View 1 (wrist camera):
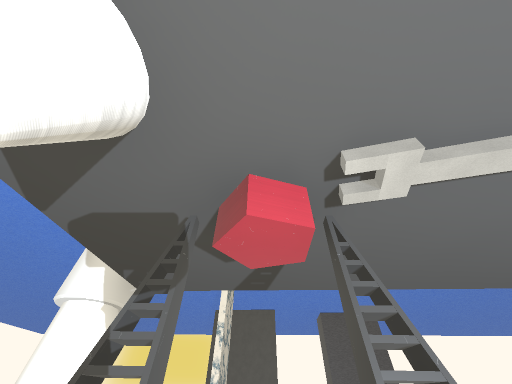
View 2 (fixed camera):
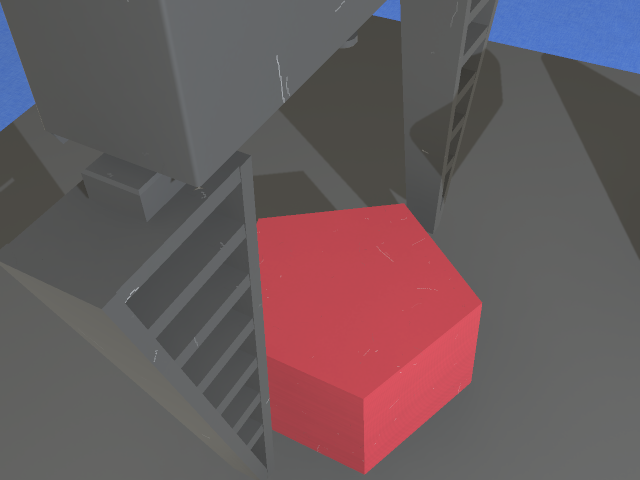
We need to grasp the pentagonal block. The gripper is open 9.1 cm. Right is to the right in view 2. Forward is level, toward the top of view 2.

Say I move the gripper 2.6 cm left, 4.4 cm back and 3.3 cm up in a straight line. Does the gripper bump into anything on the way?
Yes.
